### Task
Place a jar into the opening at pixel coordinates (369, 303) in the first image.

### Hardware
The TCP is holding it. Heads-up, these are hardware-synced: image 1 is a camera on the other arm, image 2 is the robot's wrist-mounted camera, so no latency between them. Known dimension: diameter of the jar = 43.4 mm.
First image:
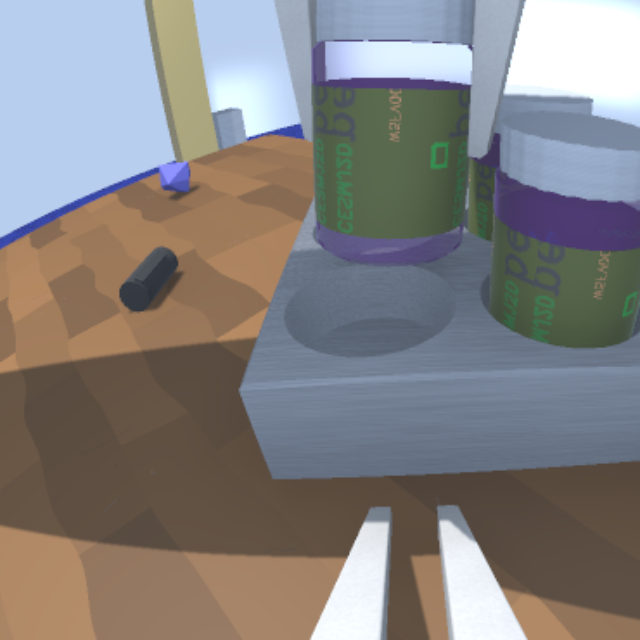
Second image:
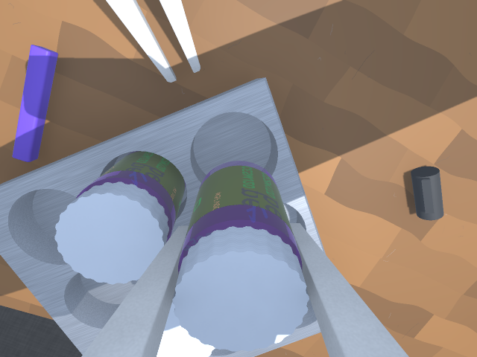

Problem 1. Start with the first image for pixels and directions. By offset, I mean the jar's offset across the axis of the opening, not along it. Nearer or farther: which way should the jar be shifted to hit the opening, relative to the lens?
Nearer
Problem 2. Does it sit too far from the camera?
Yes.
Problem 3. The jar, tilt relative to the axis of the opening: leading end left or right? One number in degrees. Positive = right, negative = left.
-5
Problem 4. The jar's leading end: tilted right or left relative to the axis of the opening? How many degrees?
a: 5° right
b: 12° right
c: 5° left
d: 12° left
c
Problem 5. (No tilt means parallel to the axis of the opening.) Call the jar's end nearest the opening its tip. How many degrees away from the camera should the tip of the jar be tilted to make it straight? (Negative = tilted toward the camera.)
2°
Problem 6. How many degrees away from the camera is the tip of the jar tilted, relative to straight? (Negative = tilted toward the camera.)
-2°
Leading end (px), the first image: (389, 239)
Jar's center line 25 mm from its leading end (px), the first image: (391, 159)
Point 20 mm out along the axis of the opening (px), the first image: (362, 239)
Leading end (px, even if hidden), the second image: (238, 196)
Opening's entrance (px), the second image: (234, 156)
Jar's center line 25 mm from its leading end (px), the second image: (239, 222)
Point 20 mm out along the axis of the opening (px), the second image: (237, 166)
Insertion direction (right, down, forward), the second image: [-0.08, -0.31, 0.95]
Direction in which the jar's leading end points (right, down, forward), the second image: [-0.02, -0.38, 0.92]
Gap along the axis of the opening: 10.6 mm
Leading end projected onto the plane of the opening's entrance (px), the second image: (237, 189)
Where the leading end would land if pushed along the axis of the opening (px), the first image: (391, 269)
